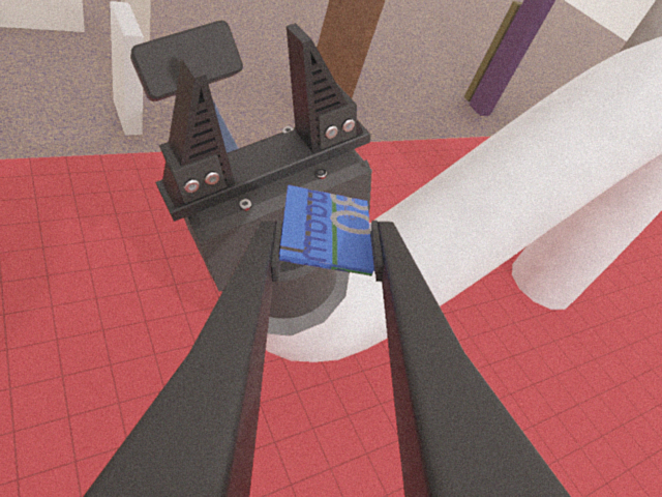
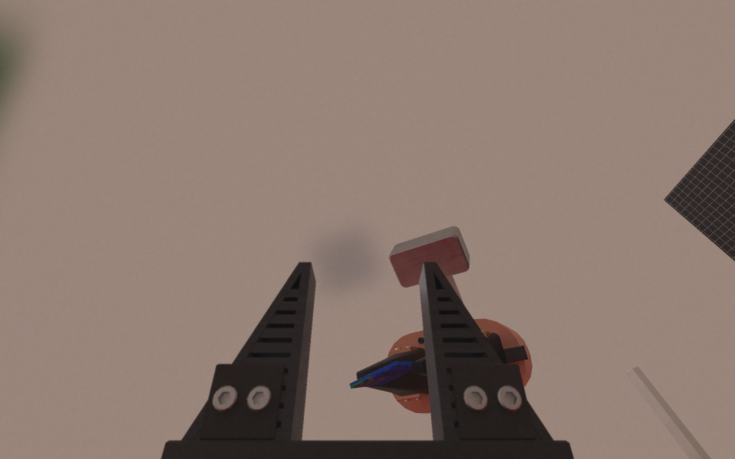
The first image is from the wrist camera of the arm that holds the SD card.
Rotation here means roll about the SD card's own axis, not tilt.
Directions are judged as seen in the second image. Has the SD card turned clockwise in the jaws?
no
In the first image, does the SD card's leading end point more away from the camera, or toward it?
away
